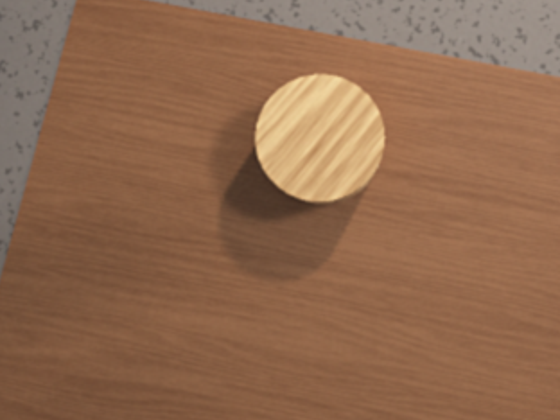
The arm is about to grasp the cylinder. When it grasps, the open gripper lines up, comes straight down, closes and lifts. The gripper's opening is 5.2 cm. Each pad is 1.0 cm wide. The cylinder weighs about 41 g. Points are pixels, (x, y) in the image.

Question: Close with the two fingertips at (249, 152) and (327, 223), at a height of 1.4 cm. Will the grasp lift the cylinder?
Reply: No.
